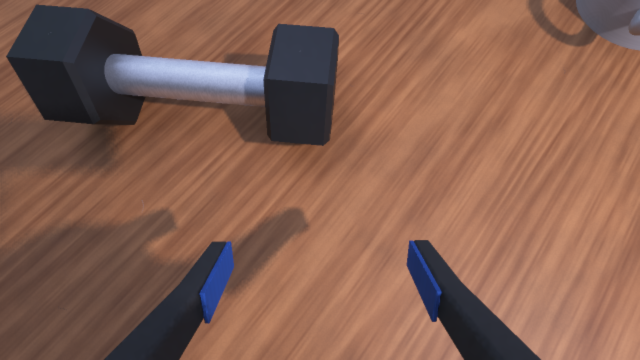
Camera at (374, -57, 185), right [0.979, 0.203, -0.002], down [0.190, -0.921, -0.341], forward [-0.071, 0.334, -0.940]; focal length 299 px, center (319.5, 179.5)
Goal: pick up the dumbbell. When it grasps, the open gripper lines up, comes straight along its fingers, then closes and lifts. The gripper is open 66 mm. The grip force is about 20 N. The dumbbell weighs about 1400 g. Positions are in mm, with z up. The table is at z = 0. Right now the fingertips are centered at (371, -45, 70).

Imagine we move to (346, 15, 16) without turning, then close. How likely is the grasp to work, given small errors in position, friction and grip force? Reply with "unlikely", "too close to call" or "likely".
unlikely

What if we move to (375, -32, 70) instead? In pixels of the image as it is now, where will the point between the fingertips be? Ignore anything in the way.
(334, 223)

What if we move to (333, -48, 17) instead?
(250, 255)
